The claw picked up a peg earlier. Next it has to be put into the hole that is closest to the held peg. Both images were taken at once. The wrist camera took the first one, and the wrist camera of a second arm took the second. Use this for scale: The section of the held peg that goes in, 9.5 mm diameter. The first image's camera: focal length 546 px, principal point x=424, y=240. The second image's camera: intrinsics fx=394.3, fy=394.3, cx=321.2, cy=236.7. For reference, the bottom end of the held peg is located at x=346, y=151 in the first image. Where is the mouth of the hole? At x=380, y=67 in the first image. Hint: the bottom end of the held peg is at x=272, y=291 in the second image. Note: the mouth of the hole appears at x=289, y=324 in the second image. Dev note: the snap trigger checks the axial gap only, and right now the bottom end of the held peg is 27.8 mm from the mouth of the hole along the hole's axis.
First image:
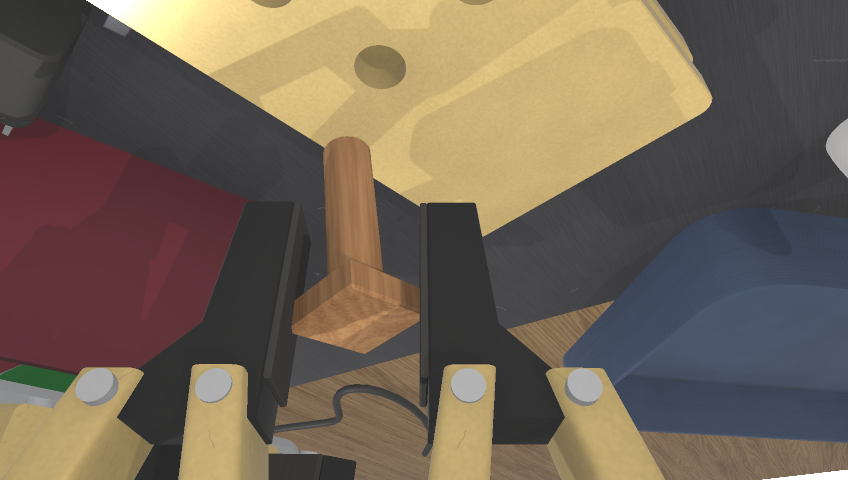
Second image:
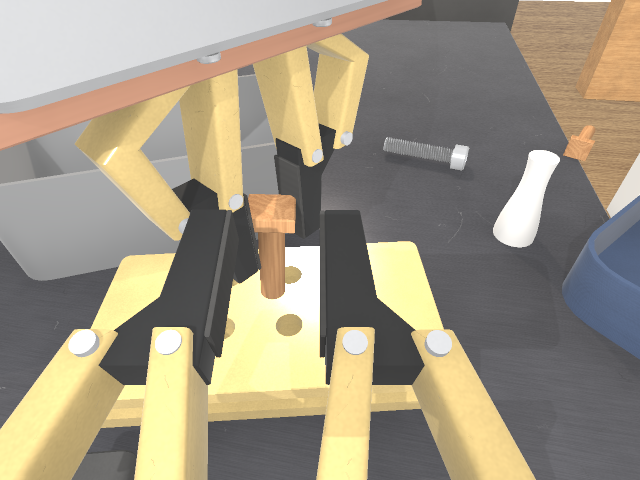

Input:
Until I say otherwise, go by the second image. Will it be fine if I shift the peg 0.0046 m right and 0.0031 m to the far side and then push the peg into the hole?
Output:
Not yet. Swing the peg's back end 6° left and 5° to the near side, pivoting on its tip. Then make that move, and guide it straight in.
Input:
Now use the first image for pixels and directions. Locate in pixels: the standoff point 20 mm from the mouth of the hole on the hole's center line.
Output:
x=376, y=126
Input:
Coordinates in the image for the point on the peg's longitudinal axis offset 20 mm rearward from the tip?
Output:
x=352, y=228
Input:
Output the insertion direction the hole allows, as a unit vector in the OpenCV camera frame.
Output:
[-0.01, -0.81, 0.59]
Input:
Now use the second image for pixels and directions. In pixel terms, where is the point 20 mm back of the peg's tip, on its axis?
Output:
x=272, y=252
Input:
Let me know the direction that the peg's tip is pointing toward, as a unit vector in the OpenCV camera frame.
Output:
[-0.06, 0.80, 0.59]
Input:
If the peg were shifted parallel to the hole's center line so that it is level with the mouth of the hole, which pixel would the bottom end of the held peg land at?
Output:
x=279, y=332
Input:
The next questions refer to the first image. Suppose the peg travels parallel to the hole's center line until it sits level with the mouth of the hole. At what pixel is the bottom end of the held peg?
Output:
x=356, y=67
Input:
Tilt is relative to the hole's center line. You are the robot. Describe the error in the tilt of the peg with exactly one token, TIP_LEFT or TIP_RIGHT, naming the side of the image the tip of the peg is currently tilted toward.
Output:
TIP_LEFT
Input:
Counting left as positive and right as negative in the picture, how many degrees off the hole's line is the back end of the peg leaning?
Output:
-7°
